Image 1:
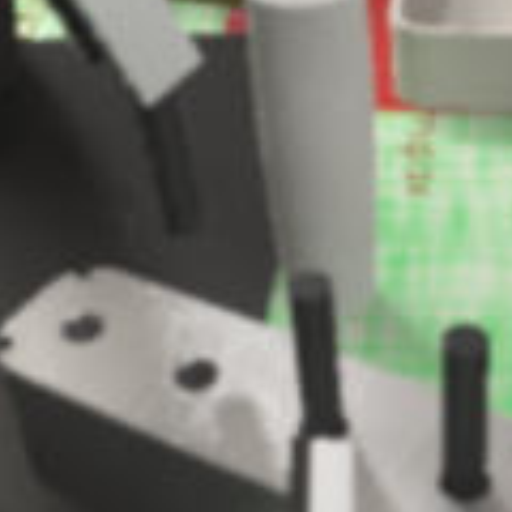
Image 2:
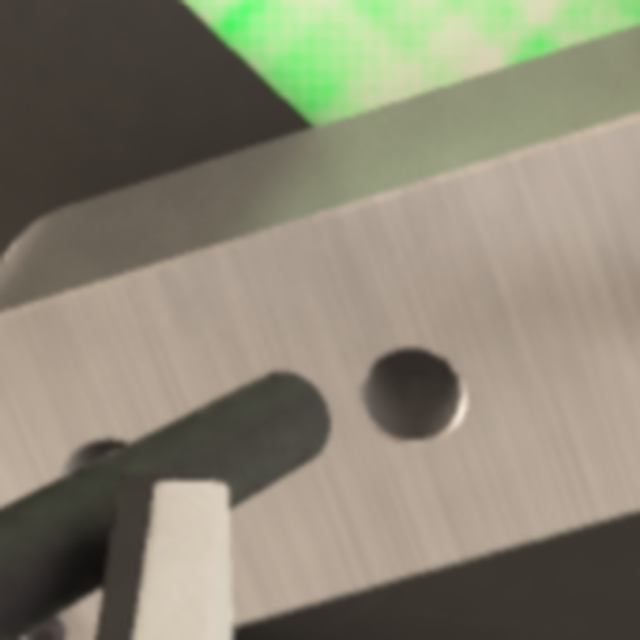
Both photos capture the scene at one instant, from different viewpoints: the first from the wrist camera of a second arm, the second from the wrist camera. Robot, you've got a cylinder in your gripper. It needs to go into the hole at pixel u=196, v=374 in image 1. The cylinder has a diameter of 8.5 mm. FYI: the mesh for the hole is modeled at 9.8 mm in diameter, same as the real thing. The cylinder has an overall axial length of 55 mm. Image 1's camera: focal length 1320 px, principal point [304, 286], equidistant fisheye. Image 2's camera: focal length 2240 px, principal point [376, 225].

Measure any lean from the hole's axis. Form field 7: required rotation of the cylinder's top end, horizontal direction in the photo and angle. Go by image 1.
Right, 4°

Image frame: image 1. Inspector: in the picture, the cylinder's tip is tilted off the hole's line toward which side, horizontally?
Right

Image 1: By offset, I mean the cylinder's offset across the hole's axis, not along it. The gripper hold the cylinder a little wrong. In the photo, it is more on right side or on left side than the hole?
Right side

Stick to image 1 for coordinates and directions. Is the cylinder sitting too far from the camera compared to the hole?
Yes

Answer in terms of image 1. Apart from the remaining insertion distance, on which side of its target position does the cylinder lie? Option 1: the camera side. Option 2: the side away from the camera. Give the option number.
2

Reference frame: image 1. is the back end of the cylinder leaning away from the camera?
yes

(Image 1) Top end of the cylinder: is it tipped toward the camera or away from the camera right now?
away

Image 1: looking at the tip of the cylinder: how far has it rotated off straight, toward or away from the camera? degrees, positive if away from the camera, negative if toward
-21°
